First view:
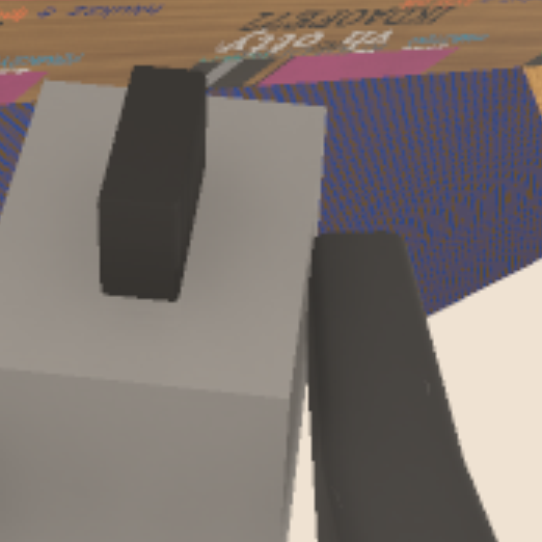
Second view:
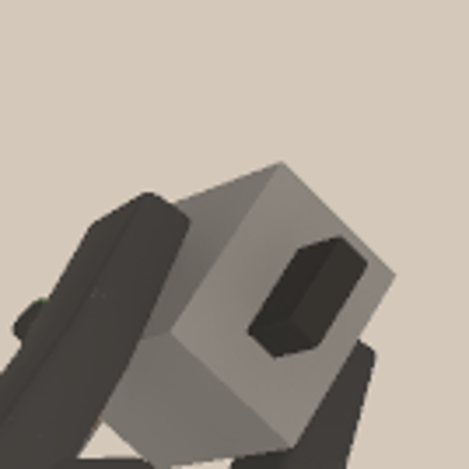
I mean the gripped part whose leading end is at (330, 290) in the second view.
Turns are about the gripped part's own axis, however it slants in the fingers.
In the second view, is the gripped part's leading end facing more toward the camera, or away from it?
toward
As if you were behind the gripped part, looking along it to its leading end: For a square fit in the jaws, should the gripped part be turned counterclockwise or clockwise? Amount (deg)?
clockwise, 7.6°
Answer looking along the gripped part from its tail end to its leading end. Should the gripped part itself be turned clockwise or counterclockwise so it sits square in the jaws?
clockwise
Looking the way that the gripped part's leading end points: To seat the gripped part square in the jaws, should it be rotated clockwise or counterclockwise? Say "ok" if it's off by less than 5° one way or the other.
clockwise
